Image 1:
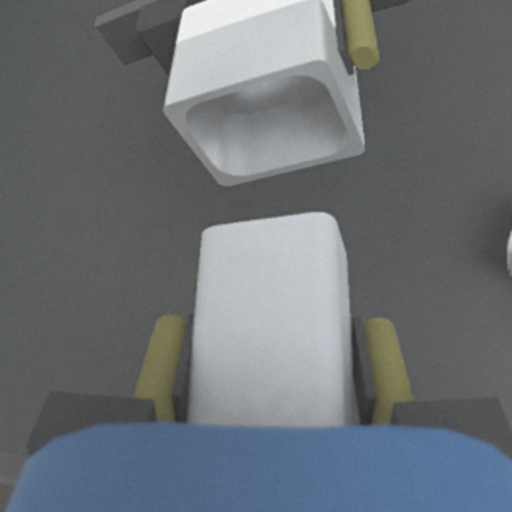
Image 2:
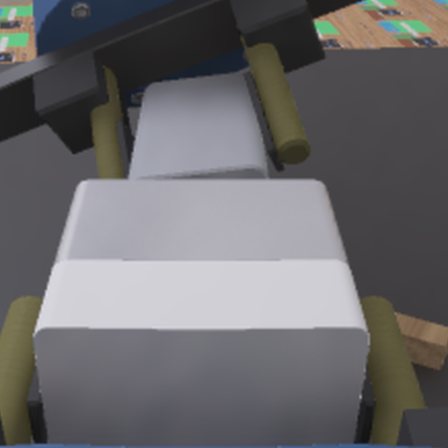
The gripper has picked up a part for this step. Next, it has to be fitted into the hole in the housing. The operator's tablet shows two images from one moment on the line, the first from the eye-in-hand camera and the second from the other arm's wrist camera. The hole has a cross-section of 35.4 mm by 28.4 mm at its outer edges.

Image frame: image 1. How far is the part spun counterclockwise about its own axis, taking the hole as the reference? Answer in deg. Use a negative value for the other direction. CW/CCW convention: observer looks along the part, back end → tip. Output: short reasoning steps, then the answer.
Across its tip, its midline runs from (216, 252) to (338, 236)
Matched to the hole, that would run from (219, 256) to (336, 232)
So it's rolled about 7° clockwise
Answer: -7

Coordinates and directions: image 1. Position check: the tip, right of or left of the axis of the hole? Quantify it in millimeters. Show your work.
Tip at (276, 244), hole at (267, 130)
Gap along the axis ≈ 28.0 mm
Pushed straight in, it lands at (277, 147)
Its miss has a component of 10.3 px right
Scale that way ≈ 4.15 px/mm
Offset = 10.3 / 4.15 = 2.5 mm
Answer: right, 2.5 mm

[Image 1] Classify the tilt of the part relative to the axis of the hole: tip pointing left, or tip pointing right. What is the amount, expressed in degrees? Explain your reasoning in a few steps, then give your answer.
Tip at (276, 244)
30 mm back along its center line: (274, 376)
If it were straight, that would be at (274, 376)
The difference has a component of 0.0 px right
At about 5.19 px/mm, that's 0.0 / 5.19 = 0.0 mm
Its back end leans asin(0.0 / 30) = 0° that way
Answer: 0 degrees

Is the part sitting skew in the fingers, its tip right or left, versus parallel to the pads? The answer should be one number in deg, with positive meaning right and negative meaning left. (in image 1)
0

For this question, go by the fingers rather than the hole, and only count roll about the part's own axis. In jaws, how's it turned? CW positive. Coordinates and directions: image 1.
-15°

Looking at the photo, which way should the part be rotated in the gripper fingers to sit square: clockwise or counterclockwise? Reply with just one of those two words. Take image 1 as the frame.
clockwise

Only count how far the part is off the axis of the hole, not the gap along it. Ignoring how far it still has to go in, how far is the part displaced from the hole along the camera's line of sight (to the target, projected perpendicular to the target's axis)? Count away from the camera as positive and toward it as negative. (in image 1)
+6.2 mm
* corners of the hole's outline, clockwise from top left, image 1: (173, 111), (318, 67), (355, 149), (226, 180)
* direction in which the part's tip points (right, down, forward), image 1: [0.02, -0.82, 0.57]
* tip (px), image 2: (202, 219)
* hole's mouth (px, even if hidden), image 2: (201, 268)
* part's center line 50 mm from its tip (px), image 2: (201, 122)
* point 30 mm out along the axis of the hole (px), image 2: (201, 185)
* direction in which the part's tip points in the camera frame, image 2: [0.00, 0.40, -0.92]
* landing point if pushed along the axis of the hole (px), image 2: (202, 300)
